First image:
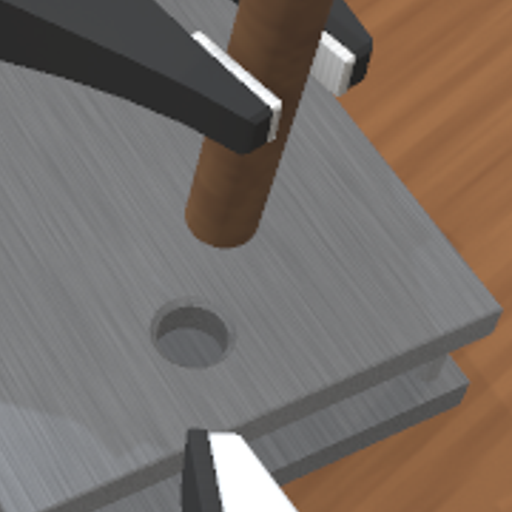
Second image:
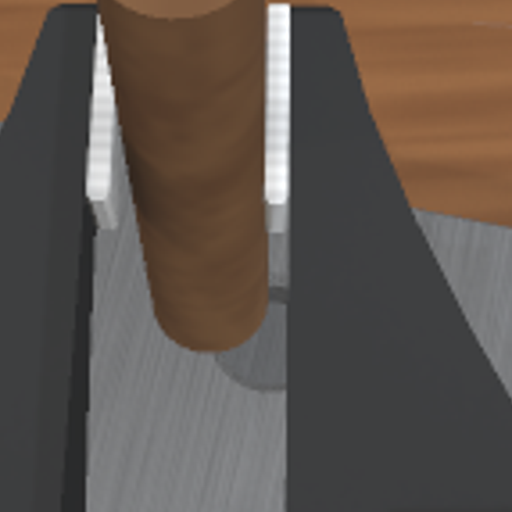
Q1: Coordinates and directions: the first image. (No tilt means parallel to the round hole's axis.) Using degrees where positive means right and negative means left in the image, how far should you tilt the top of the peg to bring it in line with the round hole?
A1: -3.2°
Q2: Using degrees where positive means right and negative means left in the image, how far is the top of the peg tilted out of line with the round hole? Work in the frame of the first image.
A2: 3.2°
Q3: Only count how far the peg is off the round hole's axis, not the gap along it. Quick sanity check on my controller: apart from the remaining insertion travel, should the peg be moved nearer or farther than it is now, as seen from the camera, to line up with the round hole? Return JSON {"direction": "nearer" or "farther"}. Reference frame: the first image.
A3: {"direction": "nearer"}
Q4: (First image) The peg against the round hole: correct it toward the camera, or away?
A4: toward the camera
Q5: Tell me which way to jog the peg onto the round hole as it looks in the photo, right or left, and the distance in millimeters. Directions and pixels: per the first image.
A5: Left, 1.0 millimeters
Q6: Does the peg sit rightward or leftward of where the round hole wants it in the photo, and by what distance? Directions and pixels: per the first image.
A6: Rightward, 1.0 mm
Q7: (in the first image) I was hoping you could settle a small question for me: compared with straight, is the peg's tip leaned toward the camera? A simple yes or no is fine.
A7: No
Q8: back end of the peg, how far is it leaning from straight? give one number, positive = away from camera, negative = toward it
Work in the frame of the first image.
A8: -3.0°
